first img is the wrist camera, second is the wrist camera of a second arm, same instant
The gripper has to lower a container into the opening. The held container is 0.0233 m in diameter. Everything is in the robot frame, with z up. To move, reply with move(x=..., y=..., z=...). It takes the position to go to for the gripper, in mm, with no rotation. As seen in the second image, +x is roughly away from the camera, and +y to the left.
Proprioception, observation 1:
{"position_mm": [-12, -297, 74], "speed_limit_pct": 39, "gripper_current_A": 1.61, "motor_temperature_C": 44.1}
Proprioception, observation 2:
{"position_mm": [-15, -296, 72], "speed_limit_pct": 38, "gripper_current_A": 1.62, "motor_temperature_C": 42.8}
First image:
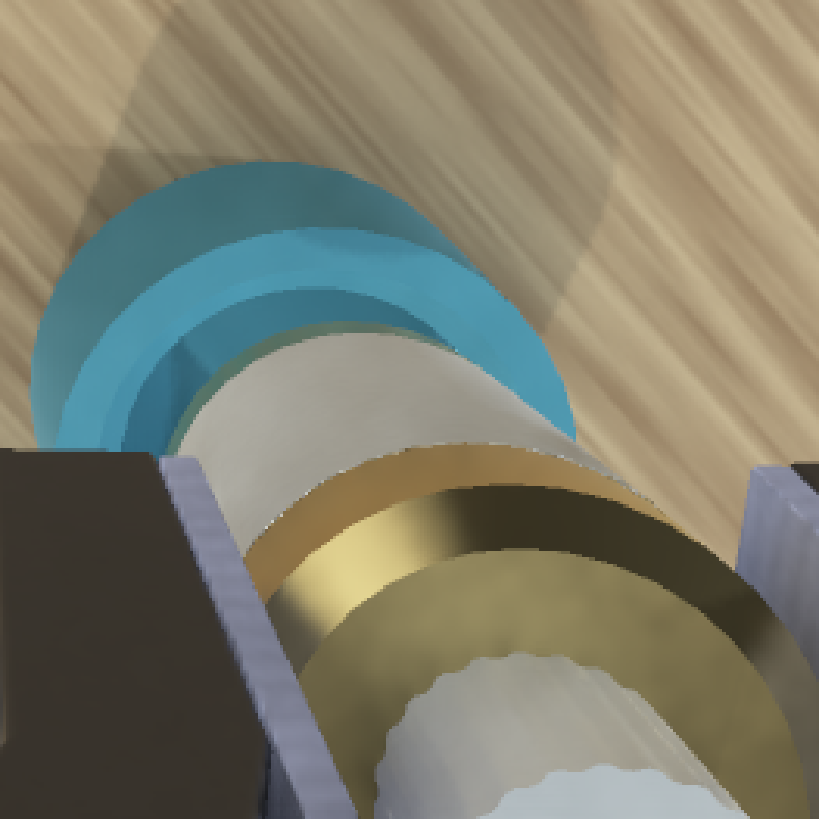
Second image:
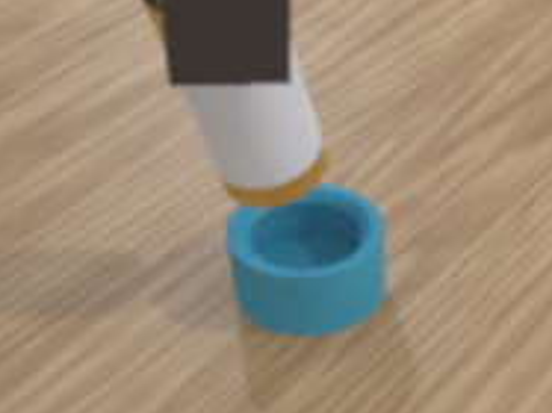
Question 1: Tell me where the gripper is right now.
[-15, -296, 72]
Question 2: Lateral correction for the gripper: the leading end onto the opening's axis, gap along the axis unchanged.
move(x=-12, y=-301, z=72)
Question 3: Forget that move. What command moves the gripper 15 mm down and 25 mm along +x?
move(x=10, y=-296, z=57)
